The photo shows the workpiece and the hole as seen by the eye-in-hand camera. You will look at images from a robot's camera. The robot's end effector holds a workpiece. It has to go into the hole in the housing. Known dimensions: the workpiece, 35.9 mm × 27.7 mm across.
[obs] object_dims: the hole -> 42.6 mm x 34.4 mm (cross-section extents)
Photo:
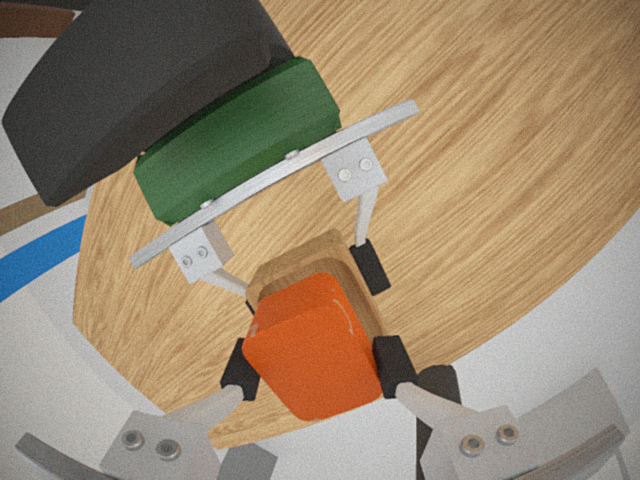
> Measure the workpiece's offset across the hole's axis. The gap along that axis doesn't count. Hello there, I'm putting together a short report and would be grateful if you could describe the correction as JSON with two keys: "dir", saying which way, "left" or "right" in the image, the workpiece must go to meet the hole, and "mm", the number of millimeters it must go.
{"dir": "right", "mm": 2.2}
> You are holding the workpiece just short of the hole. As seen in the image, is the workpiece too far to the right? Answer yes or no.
No
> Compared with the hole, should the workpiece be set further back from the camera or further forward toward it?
Further back
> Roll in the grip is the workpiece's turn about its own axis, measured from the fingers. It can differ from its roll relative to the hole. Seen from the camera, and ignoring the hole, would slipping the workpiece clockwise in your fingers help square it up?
Yes
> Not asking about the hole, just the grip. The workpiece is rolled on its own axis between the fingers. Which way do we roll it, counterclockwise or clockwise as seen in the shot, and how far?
Clockwise, 27°
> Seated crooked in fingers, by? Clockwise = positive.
-27°
